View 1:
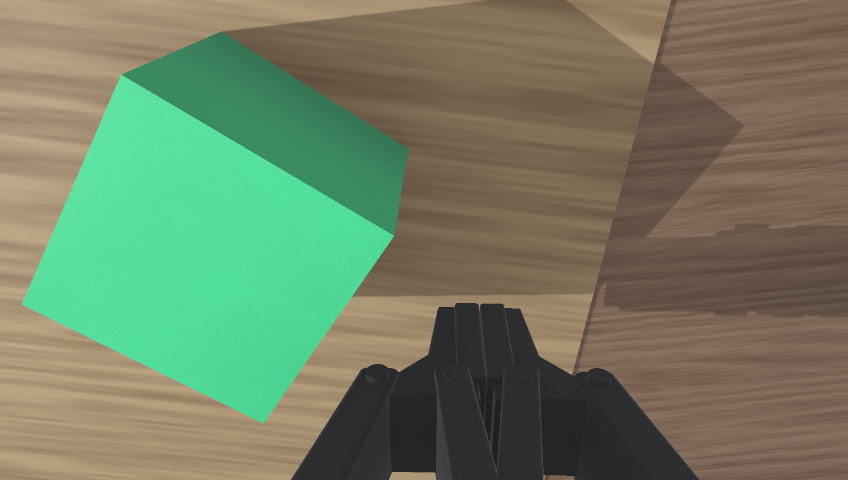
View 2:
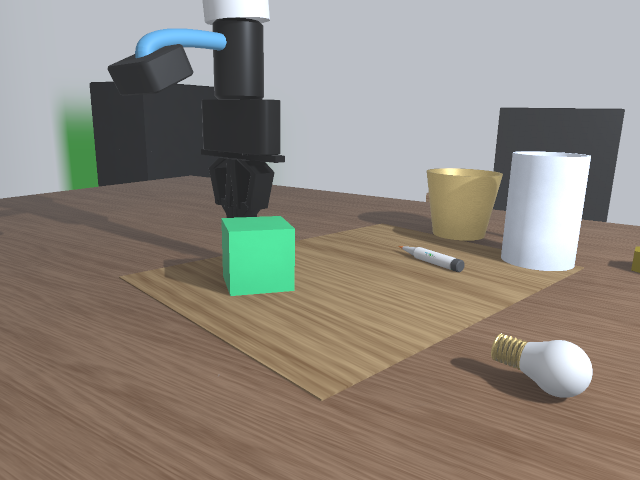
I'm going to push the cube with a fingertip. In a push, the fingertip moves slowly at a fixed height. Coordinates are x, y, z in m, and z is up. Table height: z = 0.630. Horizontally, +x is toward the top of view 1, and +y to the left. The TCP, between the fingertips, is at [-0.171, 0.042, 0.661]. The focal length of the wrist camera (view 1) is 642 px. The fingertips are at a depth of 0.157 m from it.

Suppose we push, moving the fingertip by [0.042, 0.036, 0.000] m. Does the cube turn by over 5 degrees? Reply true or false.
true

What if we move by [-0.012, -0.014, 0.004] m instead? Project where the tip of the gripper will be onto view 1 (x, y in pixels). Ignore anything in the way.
[533, 392]
